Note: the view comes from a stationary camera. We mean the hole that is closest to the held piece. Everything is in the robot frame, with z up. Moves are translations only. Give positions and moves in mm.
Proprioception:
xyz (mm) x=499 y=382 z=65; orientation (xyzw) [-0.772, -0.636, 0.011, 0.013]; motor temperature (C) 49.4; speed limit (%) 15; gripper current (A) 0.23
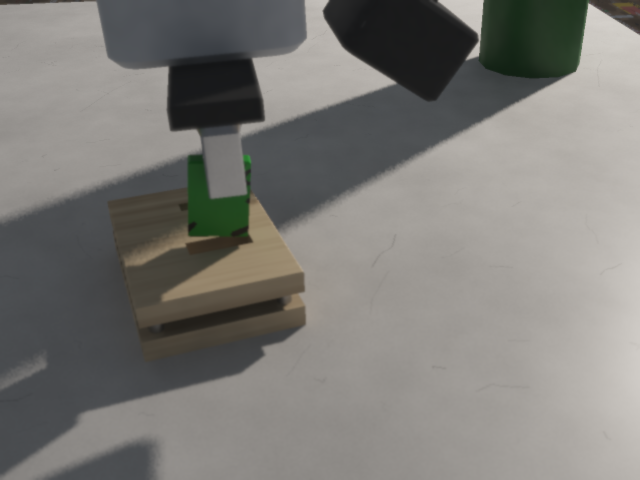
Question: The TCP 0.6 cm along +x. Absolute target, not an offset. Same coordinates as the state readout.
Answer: x=505 y=382 z=65

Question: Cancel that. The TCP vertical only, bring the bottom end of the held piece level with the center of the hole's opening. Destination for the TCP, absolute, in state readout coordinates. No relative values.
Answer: x=499 y=382 z=62
